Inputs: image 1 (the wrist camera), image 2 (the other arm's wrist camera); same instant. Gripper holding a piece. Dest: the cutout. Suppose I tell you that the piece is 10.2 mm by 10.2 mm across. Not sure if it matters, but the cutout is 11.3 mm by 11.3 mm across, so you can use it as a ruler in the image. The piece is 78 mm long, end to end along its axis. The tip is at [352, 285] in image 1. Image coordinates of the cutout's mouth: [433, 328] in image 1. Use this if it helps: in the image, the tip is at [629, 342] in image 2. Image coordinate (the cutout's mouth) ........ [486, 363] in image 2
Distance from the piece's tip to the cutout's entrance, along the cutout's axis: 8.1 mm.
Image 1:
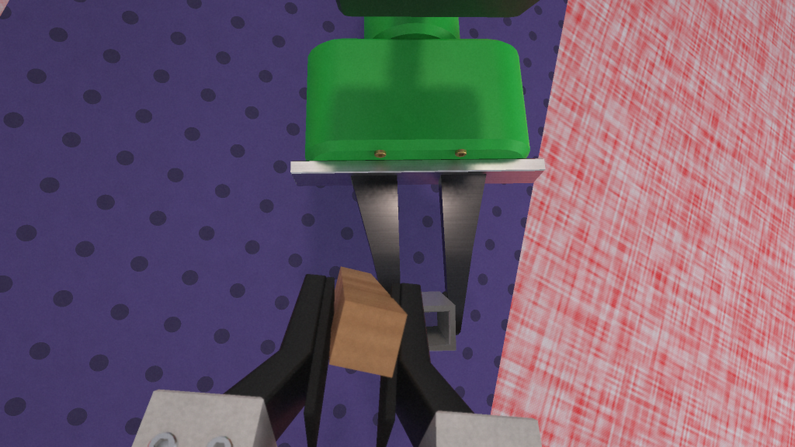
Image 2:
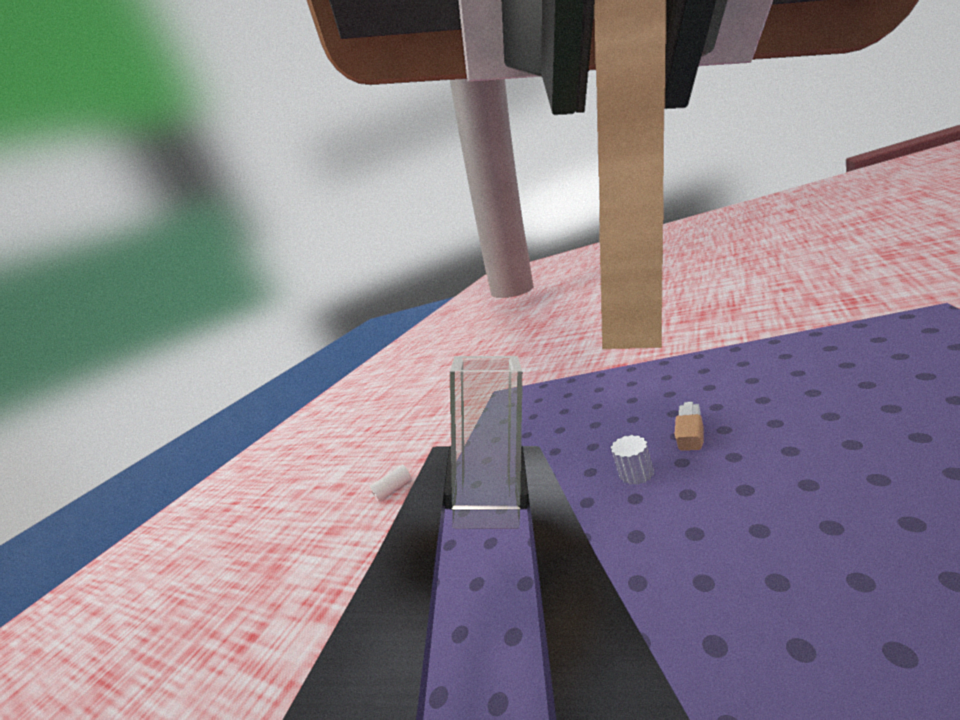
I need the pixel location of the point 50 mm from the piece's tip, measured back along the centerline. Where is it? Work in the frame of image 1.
[359, 310]
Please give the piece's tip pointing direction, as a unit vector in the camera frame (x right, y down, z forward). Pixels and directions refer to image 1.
[-0.13, 0.03, 0.99]
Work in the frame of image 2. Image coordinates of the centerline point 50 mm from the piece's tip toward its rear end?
[627, 44]
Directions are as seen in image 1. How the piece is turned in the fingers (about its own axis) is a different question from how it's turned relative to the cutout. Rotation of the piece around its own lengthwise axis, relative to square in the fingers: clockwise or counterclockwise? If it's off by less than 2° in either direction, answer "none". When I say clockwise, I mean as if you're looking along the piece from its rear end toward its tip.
clockwise
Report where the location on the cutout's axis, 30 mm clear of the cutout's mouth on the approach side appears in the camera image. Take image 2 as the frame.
[486, 229]
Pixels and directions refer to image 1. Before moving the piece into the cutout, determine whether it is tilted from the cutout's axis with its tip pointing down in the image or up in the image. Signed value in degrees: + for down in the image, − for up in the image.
0
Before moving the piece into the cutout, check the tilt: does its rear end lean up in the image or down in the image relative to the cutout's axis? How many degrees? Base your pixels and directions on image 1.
0°
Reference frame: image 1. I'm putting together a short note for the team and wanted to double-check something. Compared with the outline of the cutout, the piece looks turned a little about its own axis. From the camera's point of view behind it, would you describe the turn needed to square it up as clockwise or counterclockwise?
Counterclockwise
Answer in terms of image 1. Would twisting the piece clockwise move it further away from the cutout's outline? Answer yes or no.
Yes
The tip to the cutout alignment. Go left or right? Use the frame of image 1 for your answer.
right
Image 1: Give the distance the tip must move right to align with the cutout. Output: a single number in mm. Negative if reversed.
27.9
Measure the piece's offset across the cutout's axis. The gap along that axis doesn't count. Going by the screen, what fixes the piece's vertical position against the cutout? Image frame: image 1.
Bring it lower
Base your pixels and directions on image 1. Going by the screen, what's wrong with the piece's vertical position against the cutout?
It's high
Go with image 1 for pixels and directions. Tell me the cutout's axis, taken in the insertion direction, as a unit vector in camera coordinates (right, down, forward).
[-0.05, 0.02, 1.00]
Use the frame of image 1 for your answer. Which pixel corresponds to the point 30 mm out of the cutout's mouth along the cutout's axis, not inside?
[446, 350]
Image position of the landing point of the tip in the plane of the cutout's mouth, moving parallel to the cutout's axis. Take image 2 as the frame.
[626, 383]
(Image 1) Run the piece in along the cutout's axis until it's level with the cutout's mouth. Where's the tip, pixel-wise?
[353, 282]
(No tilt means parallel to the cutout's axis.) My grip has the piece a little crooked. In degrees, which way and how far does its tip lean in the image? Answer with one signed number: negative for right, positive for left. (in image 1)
5°
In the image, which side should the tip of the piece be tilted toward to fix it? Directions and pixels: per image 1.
Right
